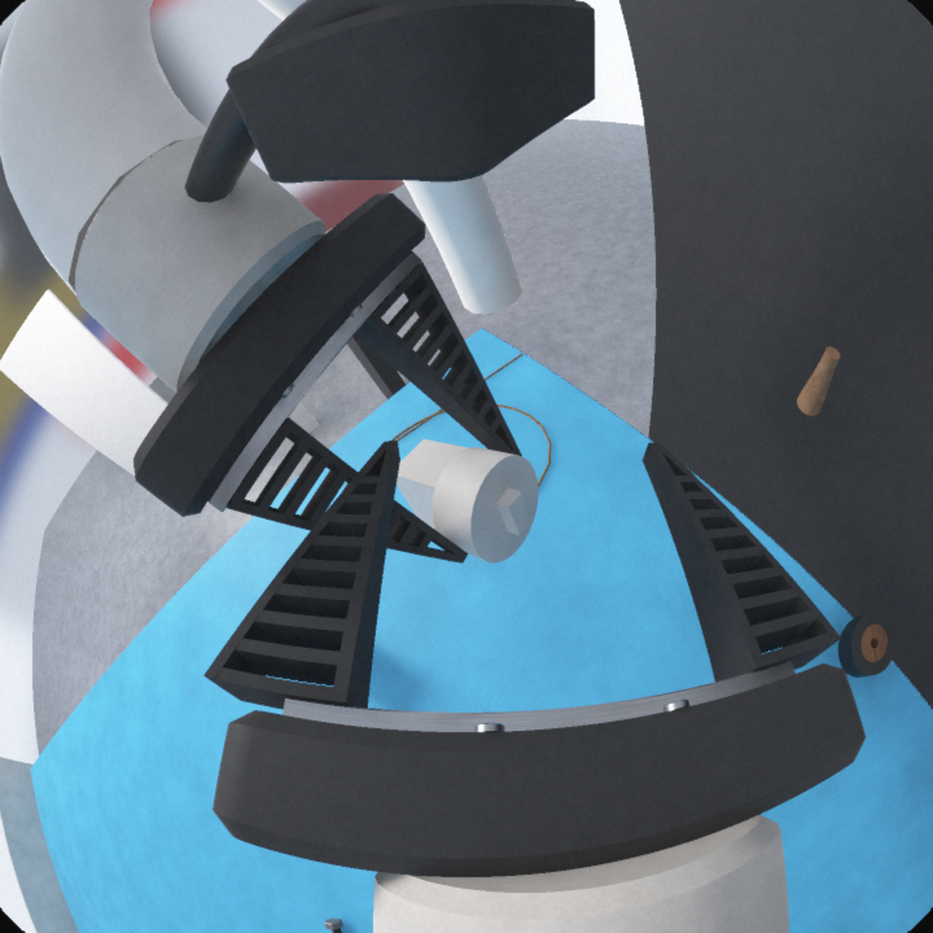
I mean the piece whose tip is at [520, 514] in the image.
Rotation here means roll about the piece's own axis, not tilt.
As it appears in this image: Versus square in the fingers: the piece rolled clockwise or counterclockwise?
Clockwise
